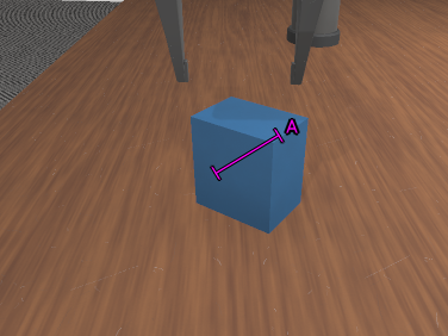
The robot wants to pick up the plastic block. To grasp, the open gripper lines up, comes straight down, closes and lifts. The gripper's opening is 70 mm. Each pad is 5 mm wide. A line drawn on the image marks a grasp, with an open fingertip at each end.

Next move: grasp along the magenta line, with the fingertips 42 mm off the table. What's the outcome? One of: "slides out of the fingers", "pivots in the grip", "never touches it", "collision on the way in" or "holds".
holds
